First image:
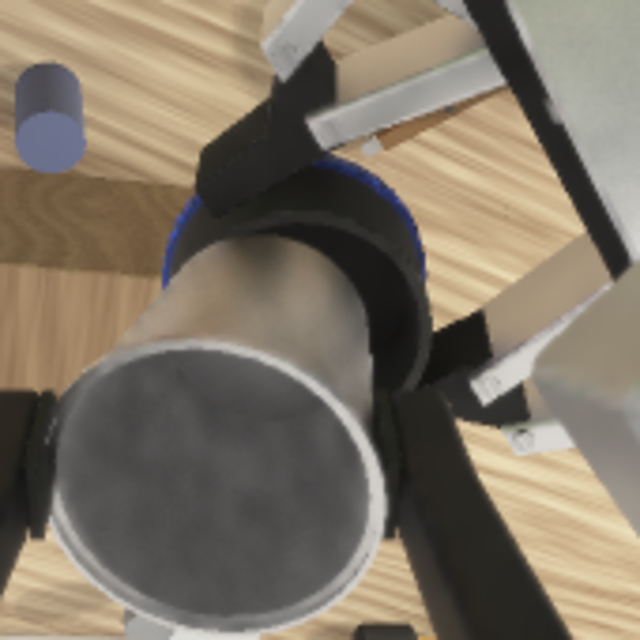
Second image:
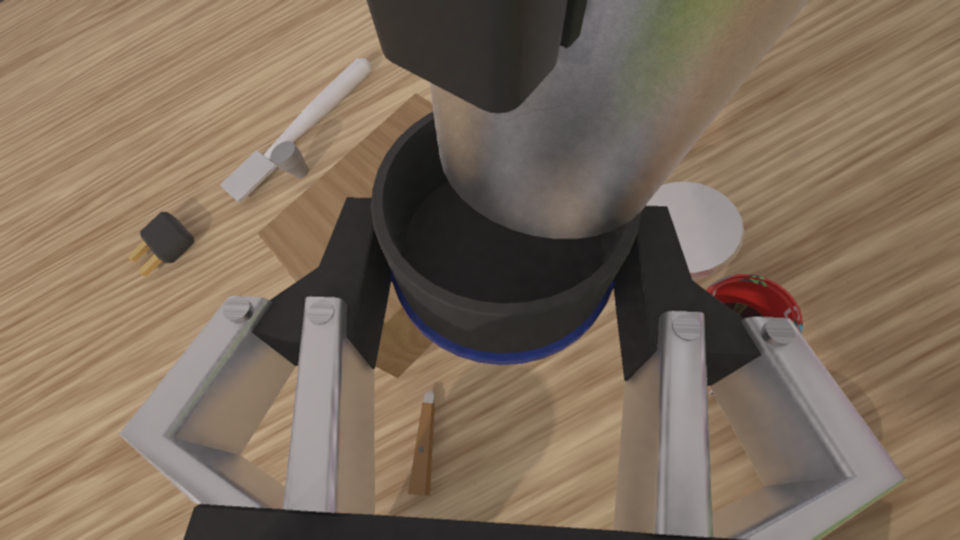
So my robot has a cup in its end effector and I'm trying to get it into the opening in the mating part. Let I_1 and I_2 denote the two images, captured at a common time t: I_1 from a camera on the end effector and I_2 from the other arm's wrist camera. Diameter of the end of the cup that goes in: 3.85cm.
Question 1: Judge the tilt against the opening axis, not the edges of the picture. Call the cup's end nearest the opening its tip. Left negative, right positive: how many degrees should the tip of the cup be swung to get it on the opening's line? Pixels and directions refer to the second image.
5°
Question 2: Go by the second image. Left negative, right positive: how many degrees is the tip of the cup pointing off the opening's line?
-5°
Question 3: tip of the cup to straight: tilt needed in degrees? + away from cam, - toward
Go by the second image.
+8°
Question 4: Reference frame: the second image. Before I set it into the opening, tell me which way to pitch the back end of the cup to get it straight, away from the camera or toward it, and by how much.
Toward the camera by 8°
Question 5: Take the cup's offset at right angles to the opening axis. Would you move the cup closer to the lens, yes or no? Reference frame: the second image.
Yes
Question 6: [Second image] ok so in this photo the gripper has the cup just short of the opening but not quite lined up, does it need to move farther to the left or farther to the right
farther to the left
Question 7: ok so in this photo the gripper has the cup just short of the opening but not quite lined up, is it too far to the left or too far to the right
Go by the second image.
too far to the right
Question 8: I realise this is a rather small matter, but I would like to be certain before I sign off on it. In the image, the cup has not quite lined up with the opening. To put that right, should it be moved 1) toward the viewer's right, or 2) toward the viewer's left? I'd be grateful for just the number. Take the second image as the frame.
2
